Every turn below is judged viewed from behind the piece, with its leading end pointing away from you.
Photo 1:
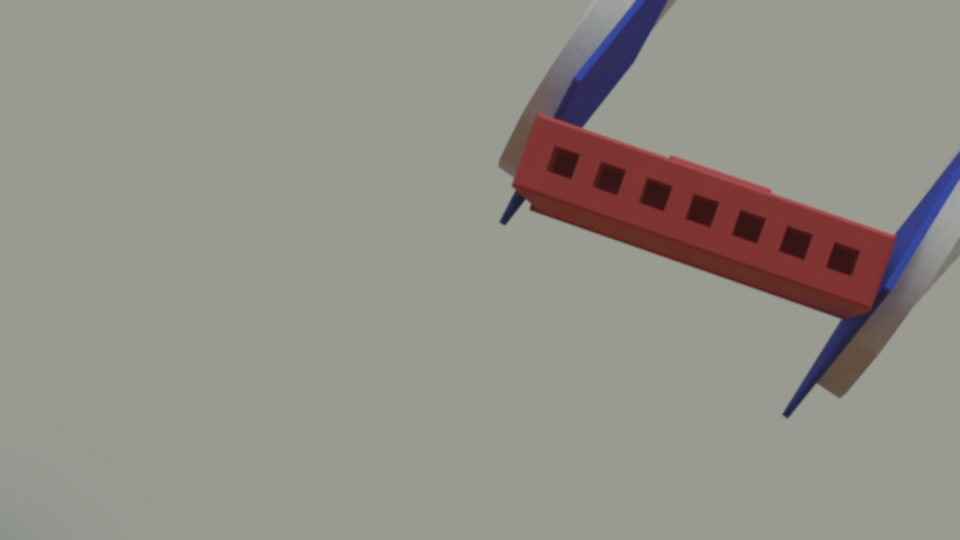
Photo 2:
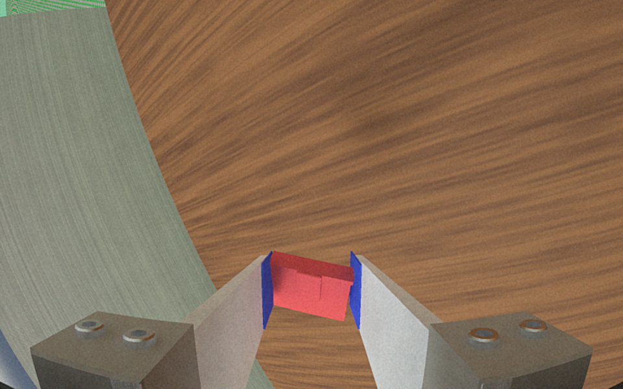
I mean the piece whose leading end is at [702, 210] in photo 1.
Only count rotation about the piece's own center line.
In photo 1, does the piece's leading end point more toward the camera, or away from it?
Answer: toward

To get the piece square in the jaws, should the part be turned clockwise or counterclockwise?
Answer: counterclockwise

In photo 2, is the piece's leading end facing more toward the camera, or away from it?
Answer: away
